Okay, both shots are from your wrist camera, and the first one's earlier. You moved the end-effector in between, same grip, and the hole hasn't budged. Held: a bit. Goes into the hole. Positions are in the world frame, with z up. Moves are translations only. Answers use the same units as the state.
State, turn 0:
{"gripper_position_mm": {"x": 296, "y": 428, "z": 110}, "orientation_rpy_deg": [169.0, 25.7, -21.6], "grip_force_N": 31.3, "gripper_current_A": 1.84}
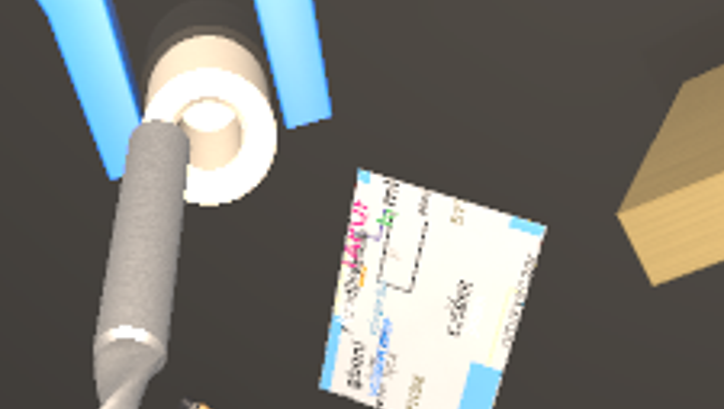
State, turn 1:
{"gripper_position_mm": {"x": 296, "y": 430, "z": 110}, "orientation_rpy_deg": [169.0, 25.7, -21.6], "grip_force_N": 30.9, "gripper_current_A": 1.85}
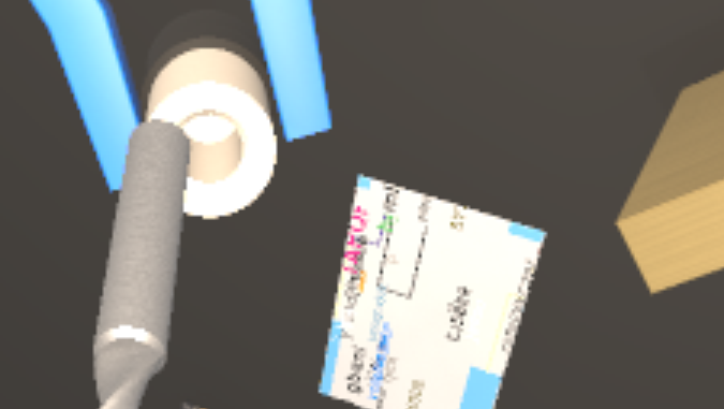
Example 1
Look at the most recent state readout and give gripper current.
1.85 A
